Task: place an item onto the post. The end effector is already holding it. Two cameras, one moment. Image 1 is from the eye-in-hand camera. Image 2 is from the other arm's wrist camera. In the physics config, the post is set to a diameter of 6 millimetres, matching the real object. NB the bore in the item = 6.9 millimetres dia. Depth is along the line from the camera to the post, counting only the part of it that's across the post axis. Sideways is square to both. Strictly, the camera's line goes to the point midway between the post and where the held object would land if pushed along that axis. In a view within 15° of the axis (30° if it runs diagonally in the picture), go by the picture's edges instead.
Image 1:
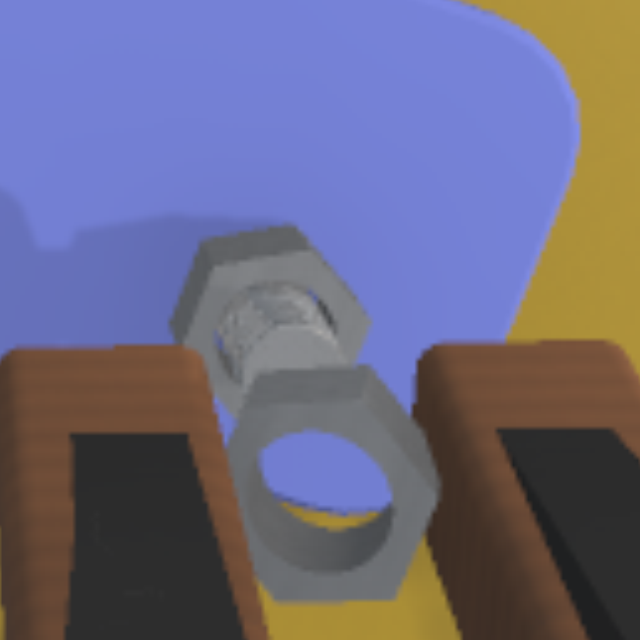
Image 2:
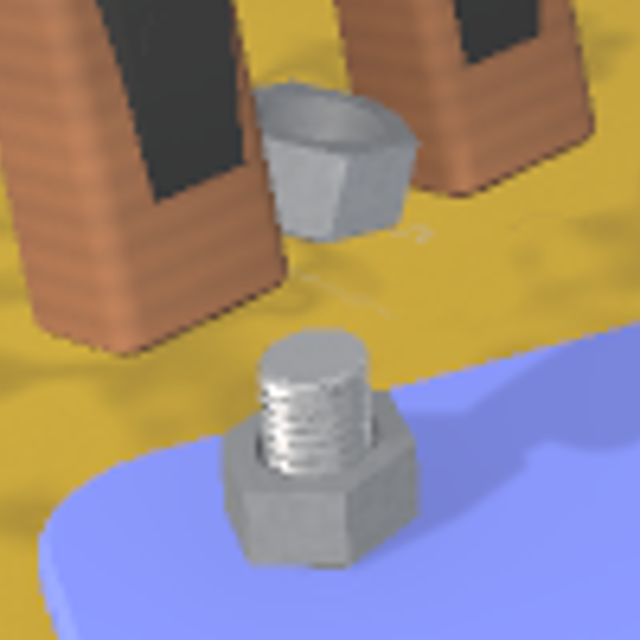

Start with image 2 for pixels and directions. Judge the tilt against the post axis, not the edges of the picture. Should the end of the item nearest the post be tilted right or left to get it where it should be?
right

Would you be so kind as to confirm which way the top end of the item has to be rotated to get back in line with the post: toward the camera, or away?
Toward

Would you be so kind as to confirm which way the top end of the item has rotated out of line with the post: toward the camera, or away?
Away

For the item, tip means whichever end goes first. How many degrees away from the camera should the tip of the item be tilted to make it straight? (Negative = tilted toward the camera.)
8°
